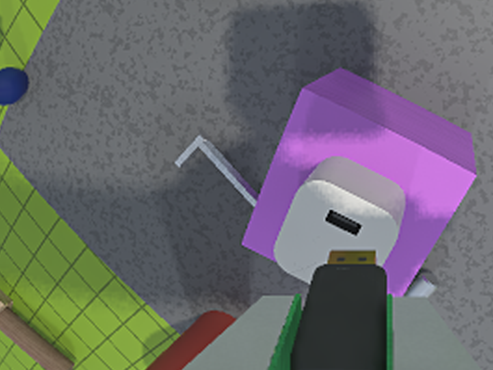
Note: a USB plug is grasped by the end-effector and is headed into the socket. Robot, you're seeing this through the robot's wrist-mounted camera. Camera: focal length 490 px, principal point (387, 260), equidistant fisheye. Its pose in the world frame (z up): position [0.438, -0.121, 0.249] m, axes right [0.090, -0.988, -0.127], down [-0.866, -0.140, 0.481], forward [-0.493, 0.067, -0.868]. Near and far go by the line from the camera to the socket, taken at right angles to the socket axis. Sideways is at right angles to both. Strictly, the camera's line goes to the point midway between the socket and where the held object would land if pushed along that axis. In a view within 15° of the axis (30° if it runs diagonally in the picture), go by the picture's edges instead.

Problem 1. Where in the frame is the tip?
(353, 257)
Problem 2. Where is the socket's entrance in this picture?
(343, 222)
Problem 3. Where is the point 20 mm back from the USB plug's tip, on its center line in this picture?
(347, 296)
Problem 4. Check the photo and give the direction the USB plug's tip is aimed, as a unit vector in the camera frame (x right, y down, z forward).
[0.00, -0.43, 0.90]
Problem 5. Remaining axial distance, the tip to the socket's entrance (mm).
43 mm
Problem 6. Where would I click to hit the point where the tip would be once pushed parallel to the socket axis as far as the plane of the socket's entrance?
(377, 197)
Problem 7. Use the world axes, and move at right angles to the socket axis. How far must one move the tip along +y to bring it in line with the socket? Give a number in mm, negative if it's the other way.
11
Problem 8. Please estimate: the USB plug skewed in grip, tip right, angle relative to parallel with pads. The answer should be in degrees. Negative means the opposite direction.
-0.2
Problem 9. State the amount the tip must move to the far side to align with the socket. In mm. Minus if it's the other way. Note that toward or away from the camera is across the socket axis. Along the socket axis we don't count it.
14
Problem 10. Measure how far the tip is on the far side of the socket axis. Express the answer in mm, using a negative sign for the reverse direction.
-14
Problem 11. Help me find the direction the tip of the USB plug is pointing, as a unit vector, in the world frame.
[-0.07, 0.12, -0.99]
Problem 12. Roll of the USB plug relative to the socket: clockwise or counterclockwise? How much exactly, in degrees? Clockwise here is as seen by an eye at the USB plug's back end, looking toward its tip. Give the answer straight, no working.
26.2° counterclockwise
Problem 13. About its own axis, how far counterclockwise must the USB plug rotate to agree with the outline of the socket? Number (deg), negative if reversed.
-26.2
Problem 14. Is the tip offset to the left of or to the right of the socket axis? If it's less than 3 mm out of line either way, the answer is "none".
Right
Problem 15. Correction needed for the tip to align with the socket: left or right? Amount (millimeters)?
7 mm left
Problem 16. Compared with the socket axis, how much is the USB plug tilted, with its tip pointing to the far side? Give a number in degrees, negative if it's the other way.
6.2
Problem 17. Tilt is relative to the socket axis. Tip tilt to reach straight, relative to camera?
6.2° toward the camera.
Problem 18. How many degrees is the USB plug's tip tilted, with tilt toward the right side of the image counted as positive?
-5.4°
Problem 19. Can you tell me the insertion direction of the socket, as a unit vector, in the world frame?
[0.00, 0.00, -1.00]
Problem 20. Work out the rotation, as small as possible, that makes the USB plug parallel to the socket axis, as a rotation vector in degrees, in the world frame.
[-7, -4, 0]
